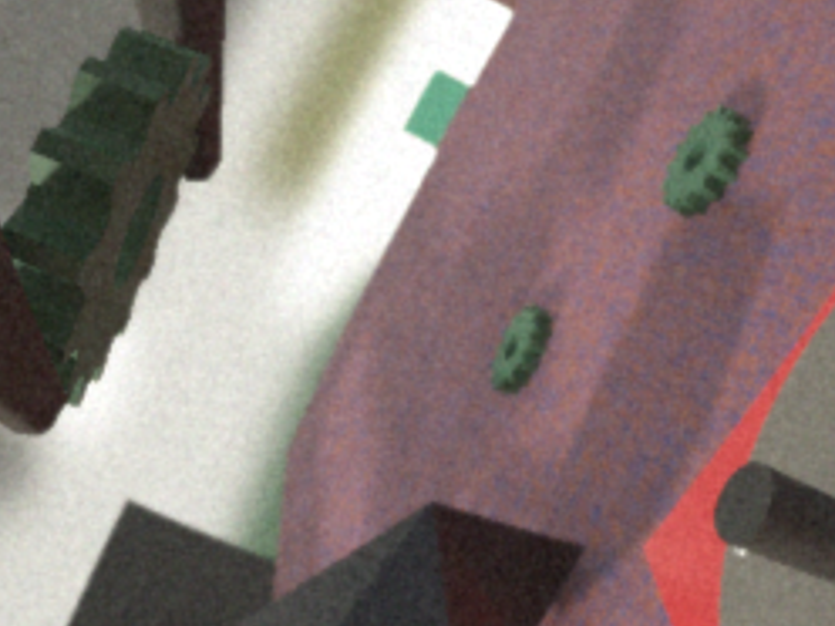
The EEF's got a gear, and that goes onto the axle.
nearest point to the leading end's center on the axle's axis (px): [144, 227]
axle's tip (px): [742, 502]
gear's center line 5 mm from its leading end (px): [96, 214]
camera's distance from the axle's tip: 11.2 cm
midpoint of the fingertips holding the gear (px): [133, 272]
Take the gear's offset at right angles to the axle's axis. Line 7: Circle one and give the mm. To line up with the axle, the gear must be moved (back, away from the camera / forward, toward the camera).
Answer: Back, away from the camera, 2.1 mm
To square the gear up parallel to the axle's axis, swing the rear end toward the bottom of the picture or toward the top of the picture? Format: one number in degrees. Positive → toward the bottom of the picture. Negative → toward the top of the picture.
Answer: -4.2
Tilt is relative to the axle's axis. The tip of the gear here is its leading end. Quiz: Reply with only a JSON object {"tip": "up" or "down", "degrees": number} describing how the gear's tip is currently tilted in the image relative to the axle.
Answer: {"tip": "up", "degrees": 4.2}
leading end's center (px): [138, 231]
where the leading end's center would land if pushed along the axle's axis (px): [749, 510]
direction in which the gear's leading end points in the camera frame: [0.87, 0.35, 0.34]
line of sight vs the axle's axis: 53.9°
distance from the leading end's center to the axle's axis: 2.2 mm
